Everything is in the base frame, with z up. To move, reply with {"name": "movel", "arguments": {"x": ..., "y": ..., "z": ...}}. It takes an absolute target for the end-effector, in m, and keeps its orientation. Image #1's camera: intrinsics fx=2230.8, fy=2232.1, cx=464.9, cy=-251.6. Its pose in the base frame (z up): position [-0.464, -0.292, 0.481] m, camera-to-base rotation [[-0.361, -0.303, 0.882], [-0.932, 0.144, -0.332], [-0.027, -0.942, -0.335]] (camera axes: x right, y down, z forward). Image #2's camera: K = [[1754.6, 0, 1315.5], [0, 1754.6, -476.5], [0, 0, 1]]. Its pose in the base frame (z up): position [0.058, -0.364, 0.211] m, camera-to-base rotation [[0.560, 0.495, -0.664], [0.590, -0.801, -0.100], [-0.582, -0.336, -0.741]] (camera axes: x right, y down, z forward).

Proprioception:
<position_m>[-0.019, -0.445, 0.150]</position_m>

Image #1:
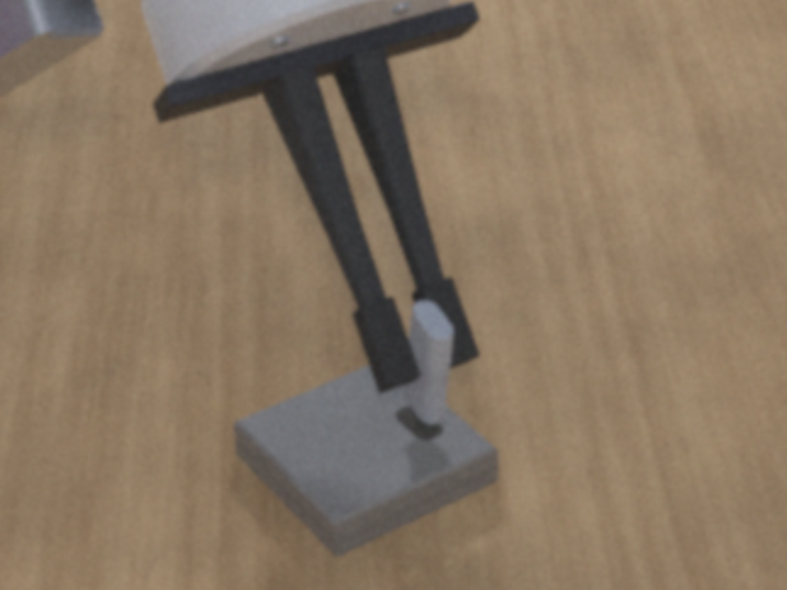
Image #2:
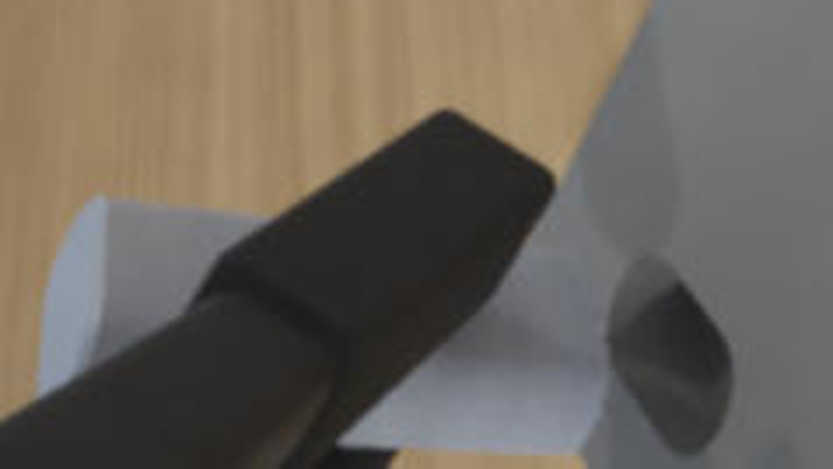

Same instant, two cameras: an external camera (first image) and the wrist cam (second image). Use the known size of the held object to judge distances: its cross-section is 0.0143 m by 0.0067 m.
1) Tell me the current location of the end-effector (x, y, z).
[-0.019, -0.445, 0.150]
